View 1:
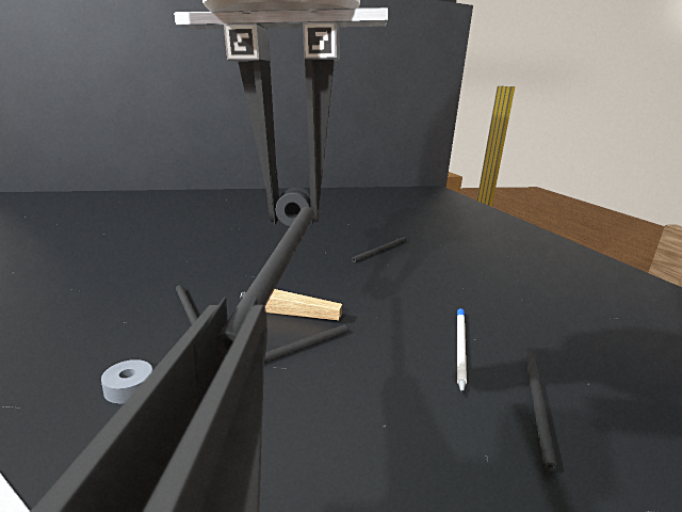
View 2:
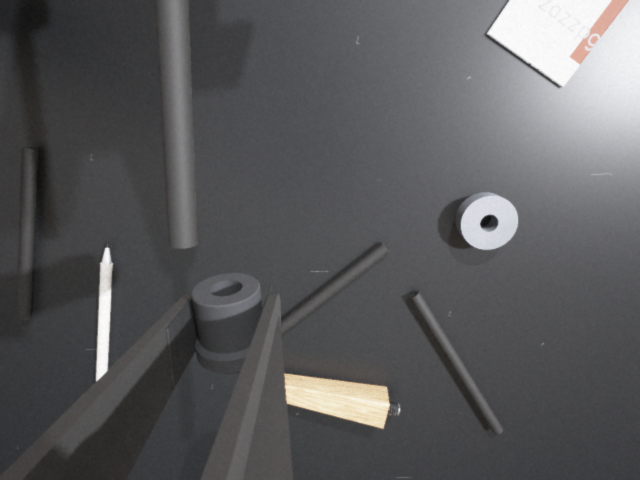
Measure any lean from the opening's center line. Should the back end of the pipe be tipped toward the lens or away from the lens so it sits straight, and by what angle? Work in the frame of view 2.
Toward the lens, 5°
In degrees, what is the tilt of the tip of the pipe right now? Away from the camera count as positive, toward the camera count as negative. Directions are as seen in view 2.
-5°
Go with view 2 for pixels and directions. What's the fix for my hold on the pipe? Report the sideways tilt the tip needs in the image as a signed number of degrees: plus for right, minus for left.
6°
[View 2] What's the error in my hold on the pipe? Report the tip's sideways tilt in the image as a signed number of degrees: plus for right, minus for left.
-6°
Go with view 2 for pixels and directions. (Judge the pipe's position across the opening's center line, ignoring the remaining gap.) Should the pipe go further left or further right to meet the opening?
right
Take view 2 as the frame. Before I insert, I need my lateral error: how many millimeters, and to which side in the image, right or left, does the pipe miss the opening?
10.1 mm, left
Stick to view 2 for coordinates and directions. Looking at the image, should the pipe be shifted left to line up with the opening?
No
